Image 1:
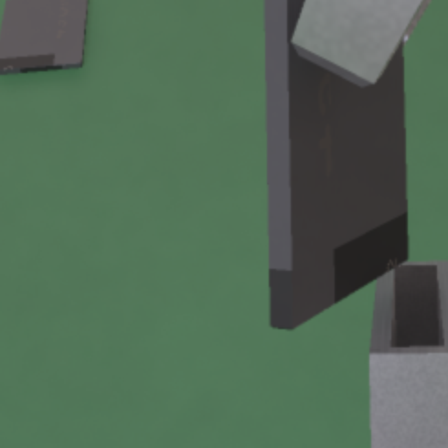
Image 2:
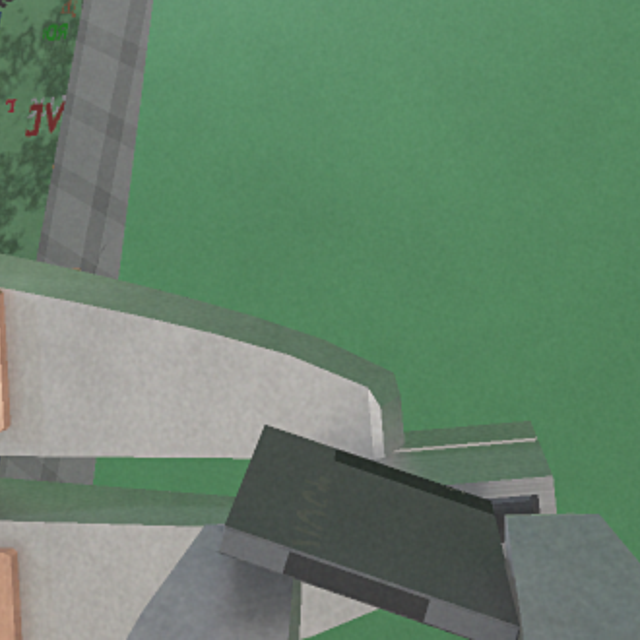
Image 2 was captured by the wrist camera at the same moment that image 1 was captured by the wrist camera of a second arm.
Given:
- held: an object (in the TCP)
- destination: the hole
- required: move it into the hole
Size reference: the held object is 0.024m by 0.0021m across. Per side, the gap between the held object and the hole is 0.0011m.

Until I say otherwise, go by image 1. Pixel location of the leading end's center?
(346, 291)
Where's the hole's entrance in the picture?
(416, 301)
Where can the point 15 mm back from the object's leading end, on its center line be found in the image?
(342, 121)
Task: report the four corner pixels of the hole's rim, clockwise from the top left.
(394, 265), (437, 264), (444, 346), (390, 347)
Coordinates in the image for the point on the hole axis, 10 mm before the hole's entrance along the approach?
(413, 190)
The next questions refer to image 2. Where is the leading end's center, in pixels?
(374, 472)
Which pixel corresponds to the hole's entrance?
(411, 527)
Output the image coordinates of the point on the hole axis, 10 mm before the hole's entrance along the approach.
(413, 562)
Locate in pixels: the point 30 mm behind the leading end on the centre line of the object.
(368, 580)
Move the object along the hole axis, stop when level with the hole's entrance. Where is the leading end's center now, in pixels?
(374, 466)
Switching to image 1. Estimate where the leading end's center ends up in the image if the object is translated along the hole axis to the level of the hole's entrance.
(346, 312)
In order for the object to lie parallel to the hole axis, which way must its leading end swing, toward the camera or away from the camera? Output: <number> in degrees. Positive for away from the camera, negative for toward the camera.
0
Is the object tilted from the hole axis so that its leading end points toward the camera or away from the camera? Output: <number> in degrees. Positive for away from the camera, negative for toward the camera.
0
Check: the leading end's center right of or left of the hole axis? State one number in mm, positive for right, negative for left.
-6.3
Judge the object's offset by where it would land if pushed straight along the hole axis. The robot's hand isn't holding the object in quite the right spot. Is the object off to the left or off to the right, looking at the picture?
It's off to the left.
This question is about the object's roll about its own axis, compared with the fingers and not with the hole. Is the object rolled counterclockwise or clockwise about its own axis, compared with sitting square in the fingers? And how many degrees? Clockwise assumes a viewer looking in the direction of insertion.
clockwise, 20°
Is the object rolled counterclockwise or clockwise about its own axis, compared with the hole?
clockwise
